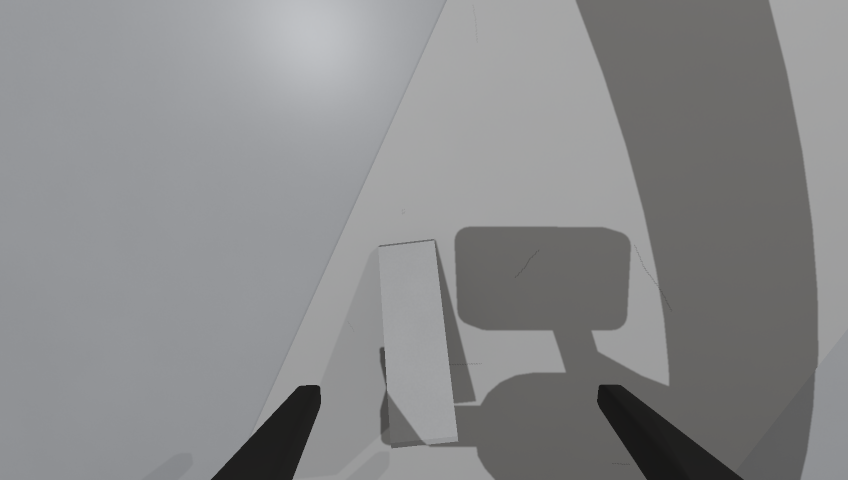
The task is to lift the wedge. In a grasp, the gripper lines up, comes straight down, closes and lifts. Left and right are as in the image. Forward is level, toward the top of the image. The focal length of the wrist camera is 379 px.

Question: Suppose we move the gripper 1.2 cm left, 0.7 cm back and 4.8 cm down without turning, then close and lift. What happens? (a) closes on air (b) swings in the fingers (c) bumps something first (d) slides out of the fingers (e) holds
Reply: e
